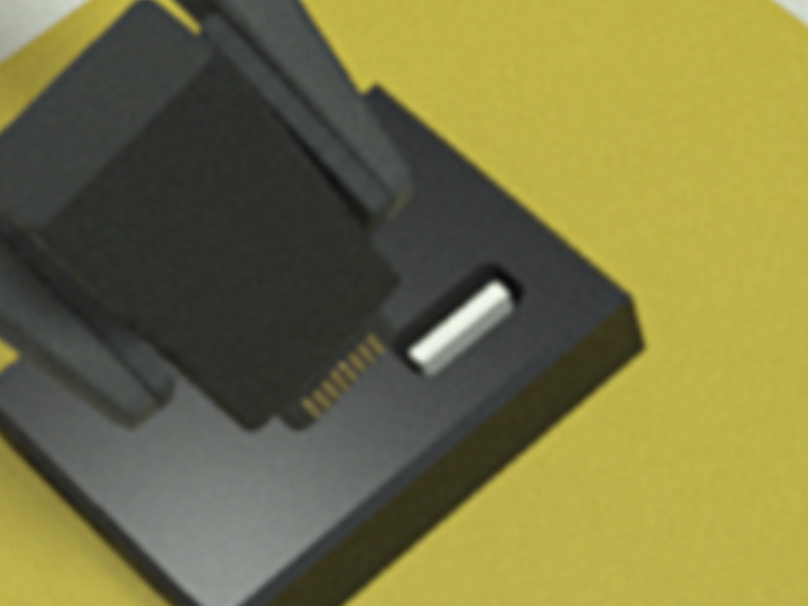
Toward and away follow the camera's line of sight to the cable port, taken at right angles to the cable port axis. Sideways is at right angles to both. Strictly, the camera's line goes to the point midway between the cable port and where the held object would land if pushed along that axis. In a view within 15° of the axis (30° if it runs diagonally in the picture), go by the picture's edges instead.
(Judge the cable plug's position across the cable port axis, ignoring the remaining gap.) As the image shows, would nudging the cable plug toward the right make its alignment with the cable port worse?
No
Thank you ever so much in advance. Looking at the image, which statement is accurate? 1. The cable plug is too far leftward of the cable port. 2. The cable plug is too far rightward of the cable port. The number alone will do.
1
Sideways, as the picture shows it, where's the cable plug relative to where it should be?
Too far left
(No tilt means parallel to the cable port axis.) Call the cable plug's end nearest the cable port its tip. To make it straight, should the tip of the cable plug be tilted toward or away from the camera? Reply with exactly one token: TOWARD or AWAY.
TOWARD
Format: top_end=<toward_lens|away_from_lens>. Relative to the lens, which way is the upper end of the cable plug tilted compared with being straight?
top_end=toward_lens
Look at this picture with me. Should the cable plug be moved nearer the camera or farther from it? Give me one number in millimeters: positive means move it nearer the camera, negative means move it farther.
-5 mm
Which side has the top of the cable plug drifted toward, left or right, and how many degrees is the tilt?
Left, 8.4°
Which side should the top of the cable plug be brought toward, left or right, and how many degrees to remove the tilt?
Right, 8.4°
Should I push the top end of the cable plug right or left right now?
Right
